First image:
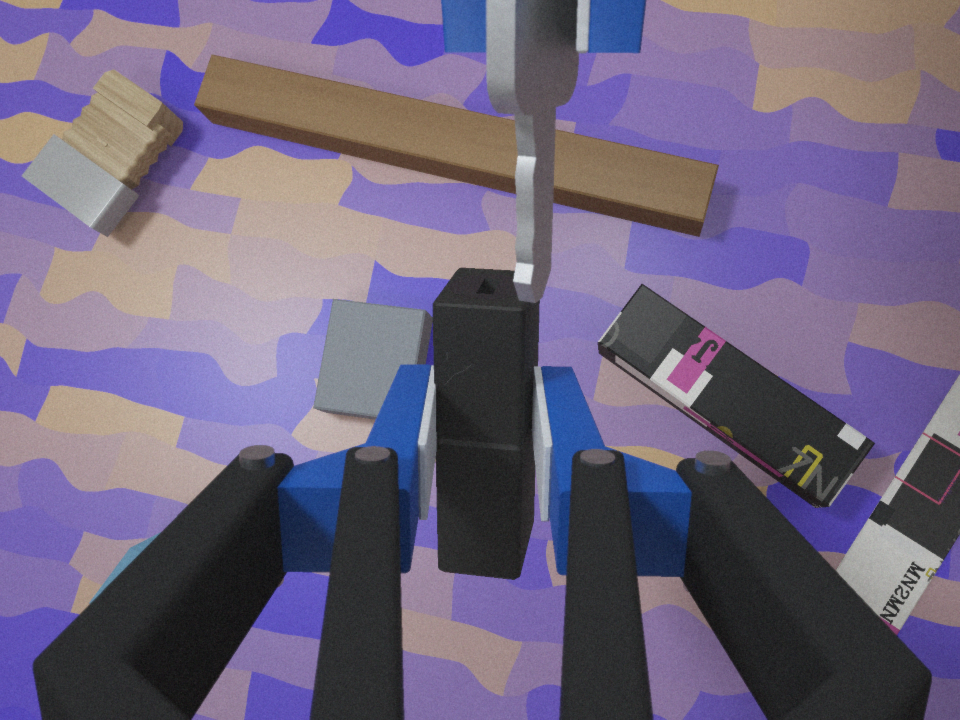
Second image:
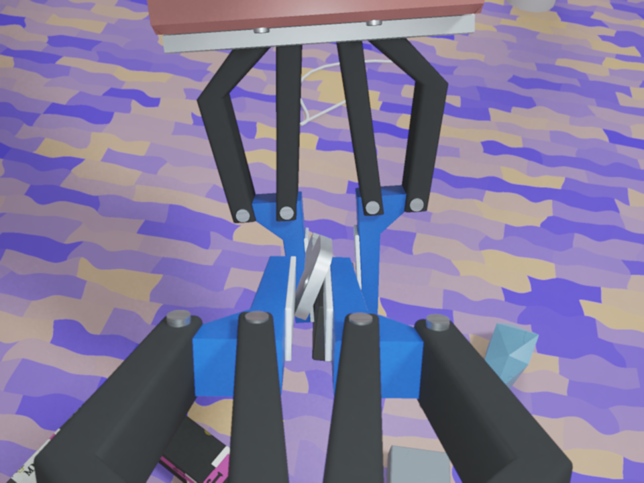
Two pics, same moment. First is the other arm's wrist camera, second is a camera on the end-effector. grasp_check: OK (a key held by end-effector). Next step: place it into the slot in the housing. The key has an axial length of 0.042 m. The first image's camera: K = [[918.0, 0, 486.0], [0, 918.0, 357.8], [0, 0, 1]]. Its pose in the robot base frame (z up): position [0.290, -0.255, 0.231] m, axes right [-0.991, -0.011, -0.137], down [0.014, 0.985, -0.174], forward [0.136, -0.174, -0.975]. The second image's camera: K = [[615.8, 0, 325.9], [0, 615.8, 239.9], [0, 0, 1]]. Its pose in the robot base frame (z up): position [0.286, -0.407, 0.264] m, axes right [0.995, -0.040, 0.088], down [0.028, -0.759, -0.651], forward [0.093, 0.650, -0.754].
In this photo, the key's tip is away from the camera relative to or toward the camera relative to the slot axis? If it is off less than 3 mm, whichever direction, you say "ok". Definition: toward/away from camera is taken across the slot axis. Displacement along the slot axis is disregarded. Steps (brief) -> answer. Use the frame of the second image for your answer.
The second image: tip at (313, 239), slot at (336, 336)
The first image: tip at (530, 299), slot at (488, 286)
Let g be the gap along the axis, d the offset away from the second image's camera, and s the offset to the right in the second image
s ≈ -6.5 mm
In the second image it looks -30.0 mm out along the axis: 0.44 g + 0.9 d + 0.03 s = -30.0
In the first image it looks -1.6 mm out along the axis: 0.95 g + 0.31 d + 0.01 s = -1.6
Solving: g = 10.9 mm, d = -38.5 mm
Final answer: toward
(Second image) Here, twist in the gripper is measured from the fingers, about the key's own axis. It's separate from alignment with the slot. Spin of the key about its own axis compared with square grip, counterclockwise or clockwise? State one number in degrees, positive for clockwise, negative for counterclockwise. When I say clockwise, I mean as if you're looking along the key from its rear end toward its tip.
20
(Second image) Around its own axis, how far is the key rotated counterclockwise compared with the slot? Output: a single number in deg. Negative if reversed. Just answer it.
-15
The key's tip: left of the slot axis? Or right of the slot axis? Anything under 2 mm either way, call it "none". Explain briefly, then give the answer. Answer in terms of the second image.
Tip at (313, 239), slot at (336, 336)
Gap along the axis ≈ 10.9 mm
Pushed straight in, it lands at (313, 229)
Its miss has a component of 19.3 px left
Scale that way ≈ 2.97 px/mm
Offset = 19.3 / 2.97 = 6.5 mm
Final answer: left
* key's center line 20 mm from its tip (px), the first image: (534, 137)
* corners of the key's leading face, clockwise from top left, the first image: (518, 300), (526, 295), (542, 297), (535, 303)
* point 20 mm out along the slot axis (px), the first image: (489, 167)
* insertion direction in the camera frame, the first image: [0.00, 0.92, 0.38]
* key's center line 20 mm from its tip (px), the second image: (312, 260)
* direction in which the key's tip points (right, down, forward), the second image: [-0.01, -0.29, 0.96]
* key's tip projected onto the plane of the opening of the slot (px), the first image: (529, 378)
